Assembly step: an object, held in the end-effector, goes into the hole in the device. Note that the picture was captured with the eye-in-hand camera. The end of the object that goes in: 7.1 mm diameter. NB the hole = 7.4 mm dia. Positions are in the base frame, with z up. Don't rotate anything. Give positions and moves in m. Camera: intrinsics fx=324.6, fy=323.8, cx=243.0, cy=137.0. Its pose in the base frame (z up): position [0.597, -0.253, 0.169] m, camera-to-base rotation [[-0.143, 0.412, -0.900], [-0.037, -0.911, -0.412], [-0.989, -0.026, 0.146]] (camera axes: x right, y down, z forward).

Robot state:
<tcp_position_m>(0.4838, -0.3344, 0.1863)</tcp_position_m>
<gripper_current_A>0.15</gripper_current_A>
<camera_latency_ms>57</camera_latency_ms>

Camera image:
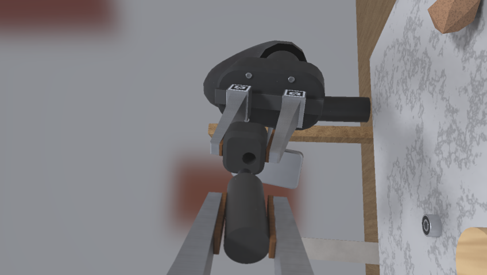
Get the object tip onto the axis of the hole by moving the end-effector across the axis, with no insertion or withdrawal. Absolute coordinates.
(0.4838, -0.3361, 0.1864)
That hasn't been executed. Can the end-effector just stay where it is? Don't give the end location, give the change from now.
(0.0000, 0.0000, 0.0000)
